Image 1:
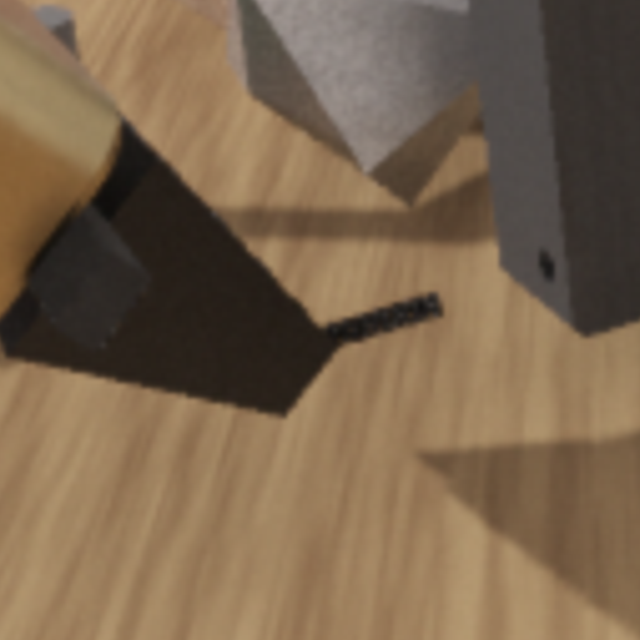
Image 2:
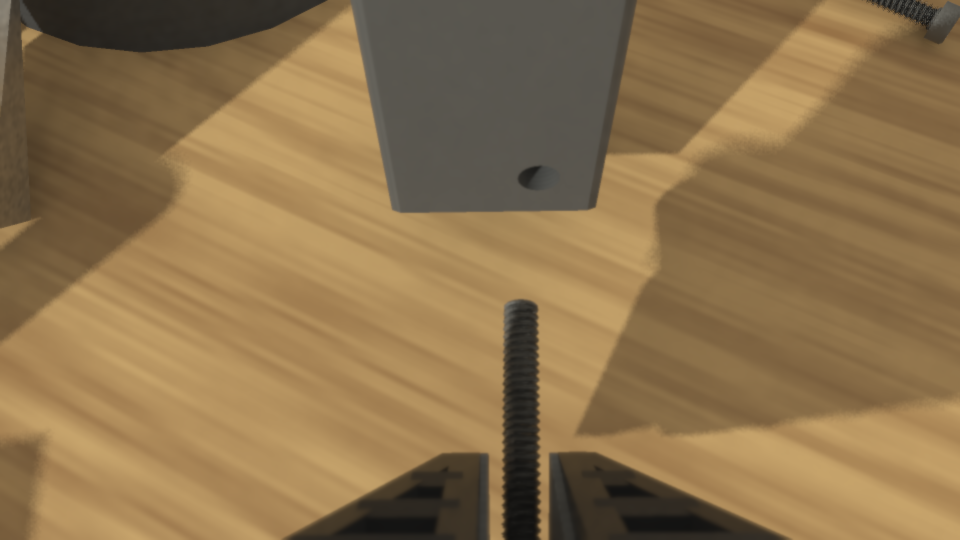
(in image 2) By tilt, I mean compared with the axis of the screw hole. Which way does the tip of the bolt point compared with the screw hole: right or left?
Right

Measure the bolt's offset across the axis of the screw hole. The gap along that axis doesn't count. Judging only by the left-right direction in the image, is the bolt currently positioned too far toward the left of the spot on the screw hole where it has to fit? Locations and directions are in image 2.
Yes

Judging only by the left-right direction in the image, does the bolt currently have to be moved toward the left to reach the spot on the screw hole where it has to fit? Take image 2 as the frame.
No

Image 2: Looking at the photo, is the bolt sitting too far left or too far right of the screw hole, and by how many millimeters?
Too far left, 2.7 mm

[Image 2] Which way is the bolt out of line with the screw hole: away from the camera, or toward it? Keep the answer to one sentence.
It is out of line away from the camera.

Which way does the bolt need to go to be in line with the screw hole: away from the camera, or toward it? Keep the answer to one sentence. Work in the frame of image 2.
It needs to go toward the camera.
